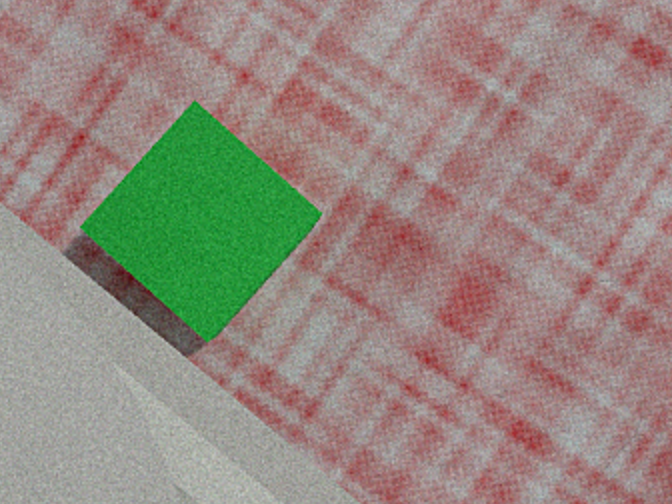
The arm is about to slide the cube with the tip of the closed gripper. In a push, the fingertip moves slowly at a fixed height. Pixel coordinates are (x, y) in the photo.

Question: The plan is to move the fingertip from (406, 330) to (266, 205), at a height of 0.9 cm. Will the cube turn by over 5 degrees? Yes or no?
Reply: Yes
